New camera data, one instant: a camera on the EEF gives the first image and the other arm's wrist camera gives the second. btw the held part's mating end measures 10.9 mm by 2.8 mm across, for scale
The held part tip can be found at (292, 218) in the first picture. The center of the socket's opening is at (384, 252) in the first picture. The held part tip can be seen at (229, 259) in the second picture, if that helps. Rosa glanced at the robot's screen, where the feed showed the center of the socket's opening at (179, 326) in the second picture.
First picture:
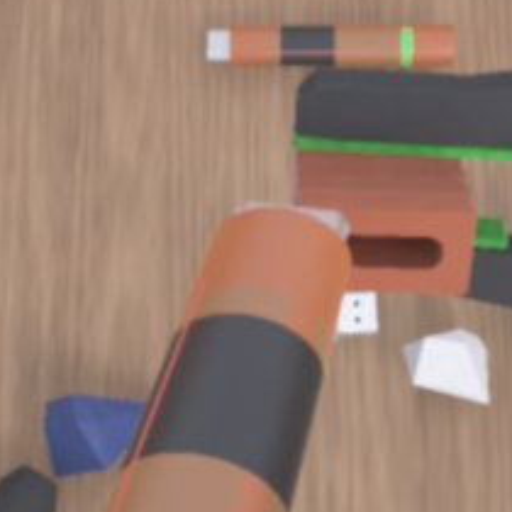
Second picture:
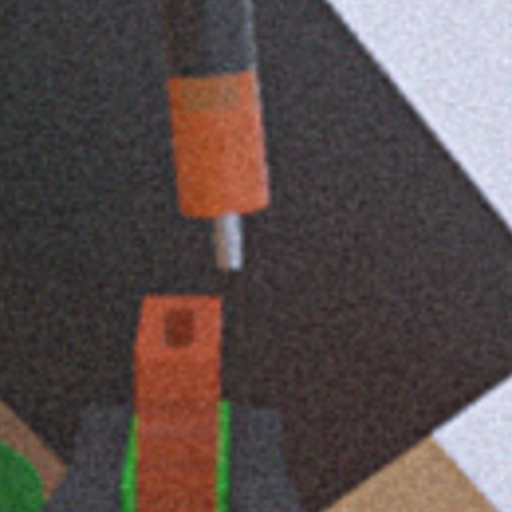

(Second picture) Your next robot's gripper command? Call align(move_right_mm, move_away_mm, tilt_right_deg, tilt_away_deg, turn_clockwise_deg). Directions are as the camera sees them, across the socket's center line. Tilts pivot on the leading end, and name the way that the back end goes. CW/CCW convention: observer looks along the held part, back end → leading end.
align(-6.0, -9.4, 6, -10, 0)
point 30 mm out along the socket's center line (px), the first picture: (407, 423)
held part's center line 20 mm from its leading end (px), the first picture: (252, 343)
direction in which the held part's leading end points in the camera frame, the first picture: [0.25, -0.60, 0.76]
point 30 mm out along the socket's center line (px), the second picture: (179, 78)
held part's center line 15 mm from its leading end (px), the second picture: (217, 139)
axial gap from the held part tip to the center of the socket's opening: 4.7 mm
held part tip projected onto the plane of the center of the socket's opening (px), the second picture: (229, 295)
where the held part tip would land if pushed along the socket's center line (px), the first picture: (292, 196)
